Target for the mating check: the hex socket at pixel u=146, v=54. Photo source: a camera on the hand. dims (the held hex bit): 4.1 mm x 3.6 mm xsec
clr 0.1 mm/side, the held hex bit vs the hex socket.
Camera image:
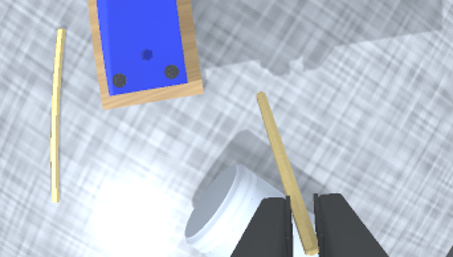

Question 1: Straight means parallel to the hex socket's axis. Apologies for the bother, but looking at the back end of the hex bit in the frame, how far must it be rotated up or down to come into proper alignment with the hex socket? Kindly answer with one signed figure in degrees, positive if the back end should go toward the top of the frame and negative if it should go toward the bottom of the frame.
+22°
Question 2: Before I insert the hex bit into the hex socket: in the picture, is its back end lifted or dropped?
Dropped
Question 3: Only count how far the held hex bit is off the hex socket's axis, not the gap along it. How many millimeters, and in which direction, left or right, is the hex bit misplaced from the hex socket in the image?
44.7 mm, right
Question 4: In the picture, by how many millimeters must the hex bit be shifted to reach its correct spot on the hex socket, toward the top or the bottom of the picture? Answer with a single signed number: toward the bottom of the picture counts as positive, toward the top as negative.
-16.3 mm
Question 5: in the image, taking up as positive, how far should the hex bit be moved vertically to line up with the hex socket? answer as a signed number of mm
+16.3 mm
